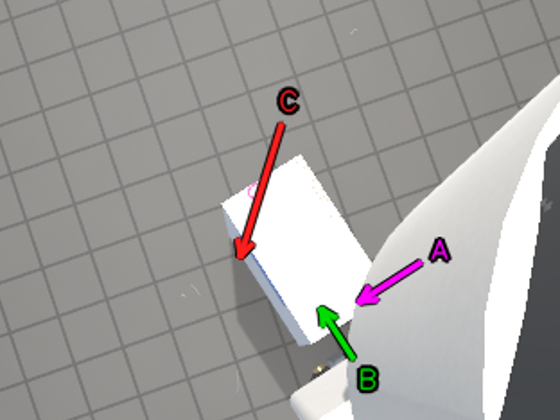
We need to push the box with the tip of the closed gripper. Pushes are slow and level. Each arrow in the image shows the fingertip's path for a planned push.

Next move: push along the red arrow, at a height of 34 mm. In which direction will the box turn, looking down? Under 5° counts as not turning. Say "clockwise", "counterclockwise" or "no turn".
counterclockwise
